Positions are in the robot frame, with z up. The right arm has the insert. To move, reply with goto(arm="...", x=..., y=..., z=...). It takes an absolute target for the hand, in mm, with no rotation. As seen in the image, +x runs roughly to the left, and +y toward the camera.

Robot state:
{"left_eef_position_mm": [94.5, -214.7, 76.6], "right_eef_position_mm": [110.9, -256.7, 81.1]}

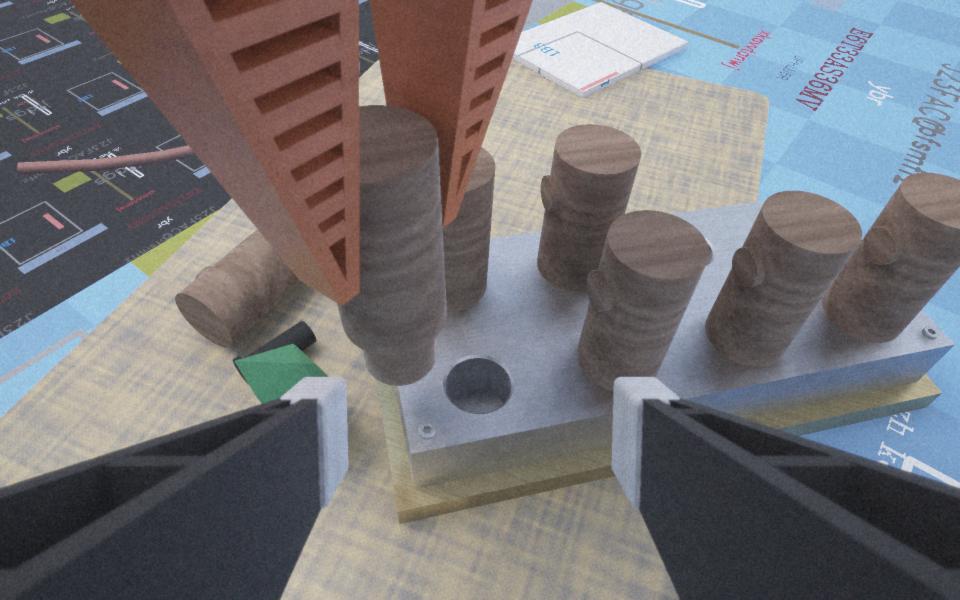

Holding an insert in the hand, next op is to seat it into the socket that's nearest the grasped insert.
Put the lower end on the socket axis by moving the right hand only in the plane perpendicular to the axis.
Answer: goto(arm="right", x=89.1, y=-260.3, z=81.1)
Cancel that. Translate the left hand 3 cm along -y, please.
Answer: goto(arm="left", x=94.5, y=-244.7, z=76.6)
